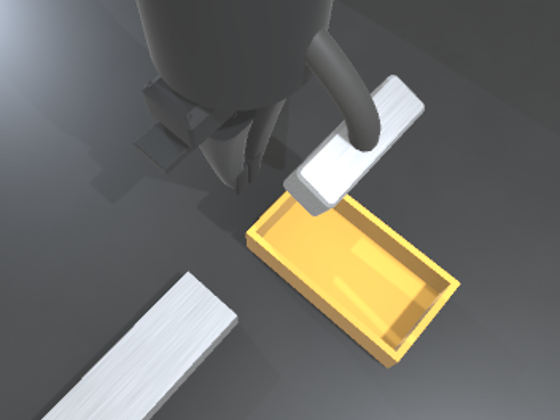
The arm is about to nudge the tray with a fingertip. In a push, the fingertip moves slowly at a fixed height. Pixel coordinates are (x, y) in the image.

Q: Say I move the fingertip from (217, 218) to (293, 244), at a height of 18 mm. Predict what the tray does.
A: It slides along with almost no turn.
